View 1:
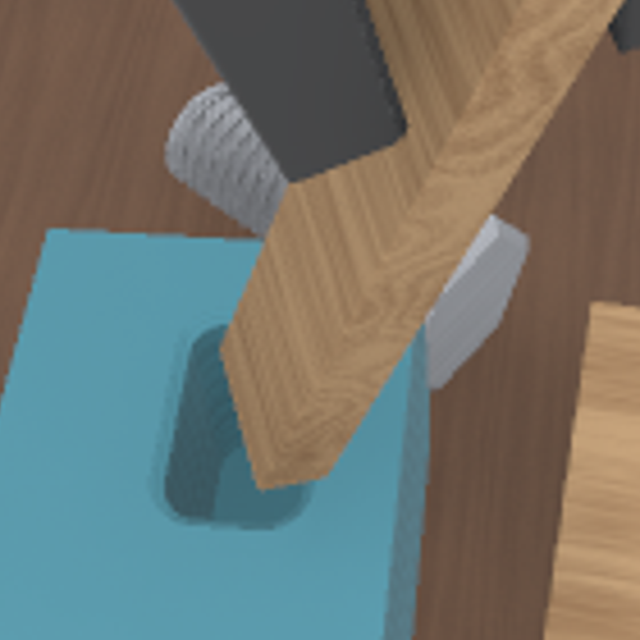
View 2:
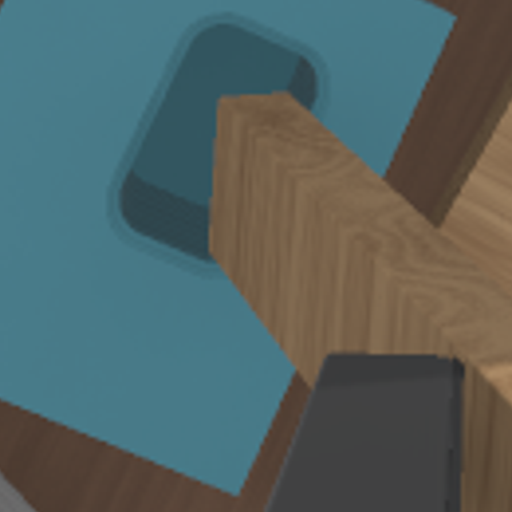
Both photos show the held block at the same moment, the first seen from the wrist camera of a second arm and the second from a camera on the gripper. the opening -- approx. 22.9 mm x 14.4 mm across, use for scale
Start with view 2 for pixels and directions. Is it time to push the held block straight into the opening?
Not yet. Swing the held block's tail end 15° left and 10° up in the image, pivoting on its tip. Roll it 24° clockwise, as seen from its tail end. Shift the held block 0.29 cm left. Then slide it straight in.
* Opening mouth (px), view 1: (243, 414)
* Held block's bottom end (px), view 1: (273, 410)
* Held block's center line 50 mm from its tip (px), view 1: (403, 155)
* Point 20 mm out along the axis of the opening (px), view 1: (220, 312)
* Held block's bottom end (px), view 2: (249, 172)
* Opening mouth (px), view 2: (220, 144)
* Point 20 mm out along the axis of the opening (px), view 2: (226, 181)
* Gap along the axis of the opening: 0.29 cm
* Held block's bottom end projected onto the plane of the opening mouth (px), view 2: (248, 166)
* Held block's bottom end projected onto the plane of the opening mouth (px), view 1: (275, 424)
